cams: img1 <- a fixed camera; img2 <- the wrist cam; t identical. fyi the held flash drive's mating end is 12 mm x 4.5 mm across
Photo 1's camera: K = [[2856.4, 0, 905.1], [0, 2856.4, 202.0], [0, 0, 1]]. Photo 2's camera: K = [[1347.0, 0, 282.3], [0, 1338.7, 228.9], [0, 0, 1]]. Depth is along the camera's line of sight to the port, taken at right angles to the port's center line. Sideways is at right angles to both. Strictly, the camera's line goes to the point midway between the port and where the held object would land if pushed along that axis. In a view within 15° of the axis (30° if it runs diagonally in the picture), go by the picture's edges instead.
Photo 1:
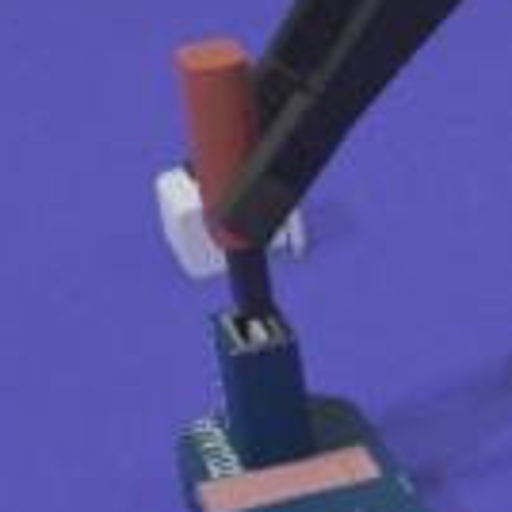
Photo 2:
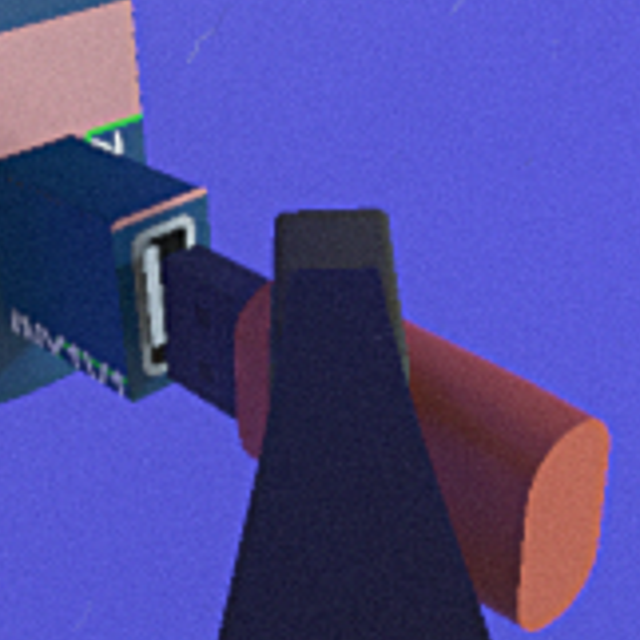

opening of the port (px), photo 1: [252, 326]
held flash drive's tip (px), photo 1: [254, 308]
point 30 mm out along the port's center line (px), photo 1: [221, 141]
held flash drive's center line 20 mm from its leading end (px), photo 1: [232, 183]
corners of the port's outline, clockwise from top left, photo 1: [227, 316], [260, 309], [277, 336], [244, 344]
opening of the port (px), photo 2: [168, 296]
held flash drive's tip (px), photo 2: [181, 310]
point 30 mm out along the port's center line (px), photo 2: [425, 428]
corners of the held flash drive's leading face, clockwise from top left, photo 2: [157, 258], [198, 240], [204, 359], [165, 378]
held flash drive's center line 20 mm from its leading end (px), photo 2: [347, 404]
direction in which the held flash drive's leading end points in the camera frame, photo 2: [-0.68, -0.32, 0.65]
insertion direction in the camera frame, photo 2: [-0.68, -0.29, 0.67]
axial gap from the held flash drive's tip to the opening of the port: 3 mm
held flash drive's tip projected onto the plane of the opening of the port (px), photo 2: [161, 299]
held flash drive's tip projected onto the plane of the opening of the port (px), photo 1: [257, 325]
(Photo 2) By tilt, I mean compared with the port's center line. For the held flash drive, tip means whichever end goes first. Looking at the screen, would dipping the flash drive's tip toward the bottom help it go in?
Yes
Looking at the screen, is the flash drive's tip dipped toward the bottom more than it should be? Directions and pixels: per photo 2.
No
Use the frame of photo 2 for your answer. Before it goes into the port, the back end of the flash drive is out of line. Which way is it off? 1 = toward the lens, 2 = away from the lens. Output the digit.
2
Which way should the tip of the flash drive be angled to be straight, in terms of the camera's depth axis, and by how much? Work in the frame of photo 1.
Away from the camera, 2°
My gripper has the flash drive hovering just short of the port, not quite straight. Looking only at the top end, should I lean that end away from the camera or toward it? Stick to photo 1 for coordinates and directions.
Toward the camera.
